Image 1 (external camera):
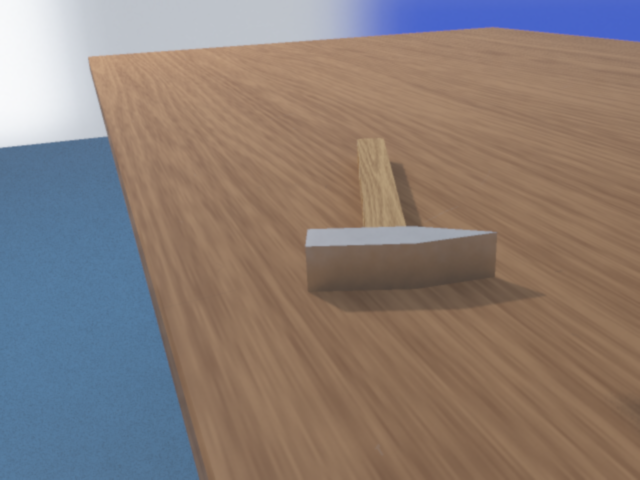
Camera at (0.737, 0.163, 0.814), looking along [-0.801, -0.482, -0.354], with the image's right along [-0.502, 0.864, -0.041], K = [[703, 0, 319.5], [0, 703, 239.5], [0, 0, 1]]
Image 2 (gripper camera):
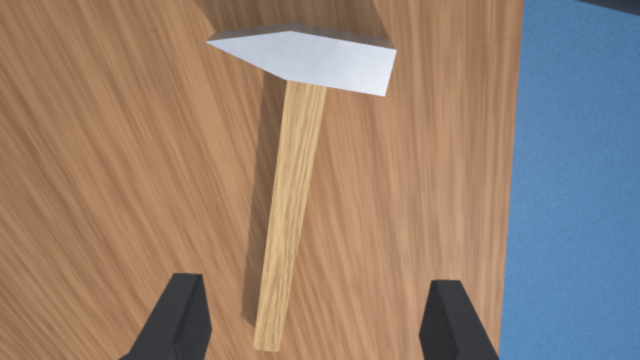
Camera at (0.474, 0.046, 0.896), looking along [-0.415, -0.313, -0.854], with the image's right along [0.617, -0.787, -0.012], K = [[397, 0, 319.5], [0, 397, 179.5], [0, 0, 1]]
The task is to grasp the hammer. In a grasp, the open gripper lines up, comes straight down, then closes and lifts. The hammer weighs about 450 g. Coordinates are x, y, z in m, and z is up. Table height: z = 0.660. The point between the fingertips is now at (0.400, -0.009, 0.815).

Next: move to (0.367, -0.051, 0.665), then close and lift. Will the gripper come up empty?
Yes.
